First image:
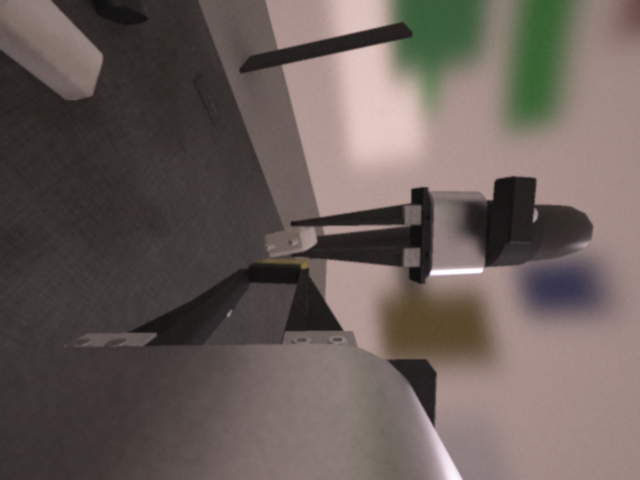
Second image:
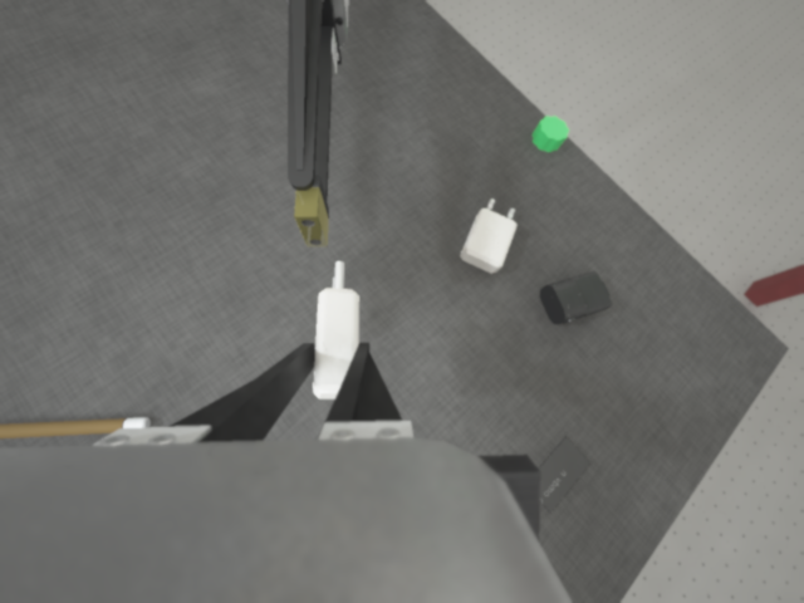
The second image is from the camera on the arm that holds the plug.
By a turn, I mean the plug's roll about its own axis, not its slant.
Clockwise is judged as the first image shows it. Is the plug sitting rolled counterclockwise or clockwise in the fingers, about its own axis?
counterclockwise

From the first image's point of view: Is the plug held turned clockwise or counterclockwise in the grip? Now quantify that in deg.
11.6° counterclockwise
